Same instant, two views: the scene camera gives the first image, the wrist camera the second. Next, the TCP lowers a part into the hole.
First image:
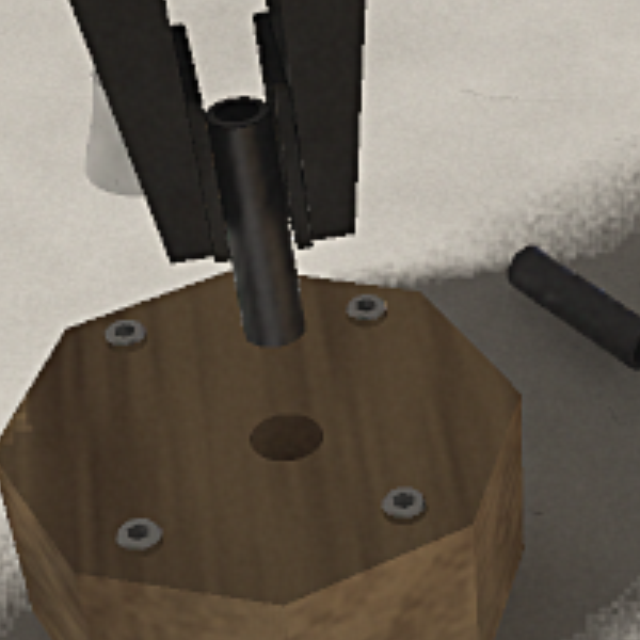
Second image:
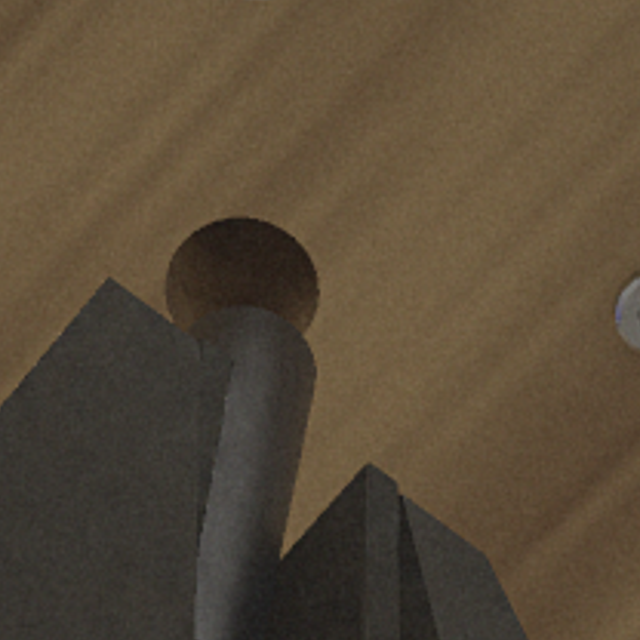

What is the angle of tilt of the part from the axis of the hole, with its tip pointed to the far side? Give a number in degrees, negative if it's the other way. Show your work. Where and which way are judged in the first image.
If it were straight, the part would be seen about 53° from end-on
It's seen about 58° from end-on
Its tail end leans 58 - 53 = 5° to the far side, so its tip points to the near side
Answer: -5
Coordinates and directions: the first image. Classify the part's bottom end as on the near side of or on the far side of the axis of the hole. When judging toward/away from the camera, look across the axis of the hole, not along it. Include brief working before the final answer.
The first image: tip at (275, 330), hole at (286, 437)
The second image: tip at (244, 371), hole at (242, 290)
Let g be the gap along the axis, d the offset away from the first image's camera, and s the offset to the right in the first image
s ≈ 0.3 mm
In the first image it looks 11.8 mm out along the axis: 0.77 g + 0.64 d = 11.8
In the second image it looks 3.7 mm out along the axis: 0.35 g + 0.83 d - 0.43 s = 3.7
Solving: g = 17.7 mm, d = -2.8 mm
Answer: near side
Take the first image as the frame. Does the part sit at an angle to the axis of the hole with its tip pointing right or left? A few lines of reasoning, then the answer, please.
Tip at (275, 330)
20 mm back along its center line: (246, 167)
If it were straight, that would be at (255, 175)
The difference has a component of 7.4 px left
At about 9.67 px/mm, that's 7.4 / 9.67 = 0.8 mm
Its tail end leans asin(0.8 / 20) = 2° that way, so its tip points right
Answer: right
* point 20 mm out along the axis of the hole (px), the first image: (268, 299)
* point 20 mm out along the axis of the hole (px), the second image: (201, 435)
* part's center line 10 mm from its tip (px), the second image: (214, 478)
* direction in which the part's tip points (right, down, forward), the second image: [0.03, -0.35, 0.94]
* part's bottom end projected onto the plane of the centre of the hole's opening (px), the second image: (275, 250)
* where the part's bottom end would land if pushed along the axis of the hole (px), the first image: (291, 453)
